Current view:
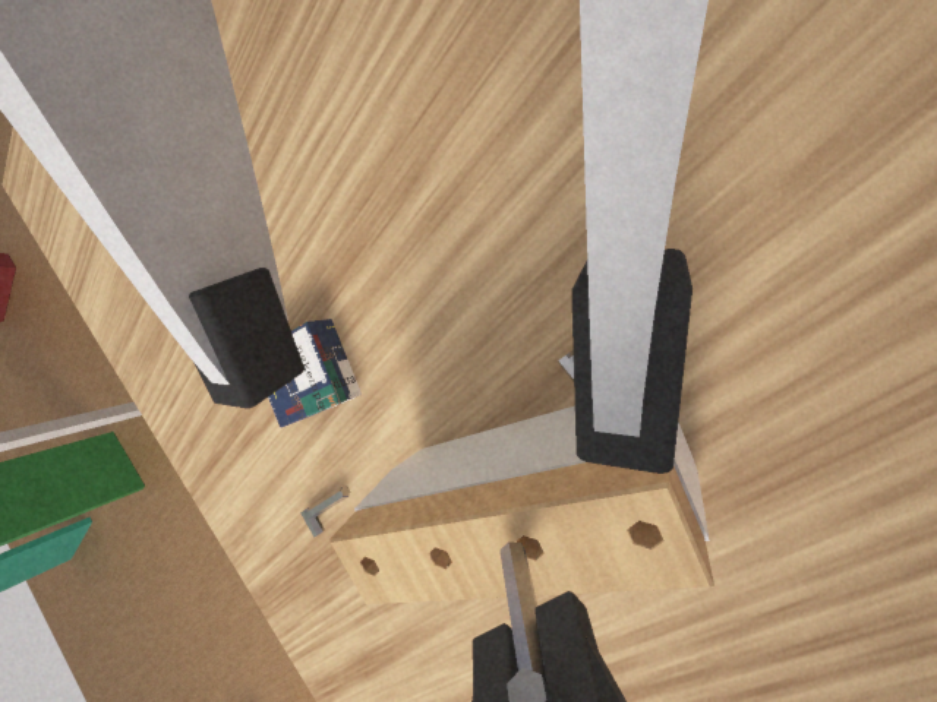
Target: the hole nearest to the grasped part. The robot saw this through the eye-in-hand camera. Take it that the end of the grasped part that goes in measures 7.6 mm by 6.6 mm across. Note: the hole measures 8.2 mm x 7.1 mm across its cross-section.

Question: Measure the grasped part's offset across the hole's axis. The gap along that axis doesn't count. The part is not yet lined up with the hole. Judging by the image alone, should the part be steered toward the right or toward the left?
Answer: Toward the right
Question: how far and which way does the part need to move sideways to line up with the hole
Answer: 4.2 mm right
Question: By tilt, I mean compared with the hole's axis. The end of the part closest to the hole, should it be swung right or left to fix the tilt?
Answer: It should be swung right.
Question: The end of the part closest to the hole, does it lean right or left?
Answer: It leans left.
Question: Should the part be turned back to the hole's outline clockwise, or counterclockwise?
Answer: counterclockwise
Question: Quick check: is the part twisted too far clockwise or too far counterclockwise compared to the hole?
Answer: clockwise
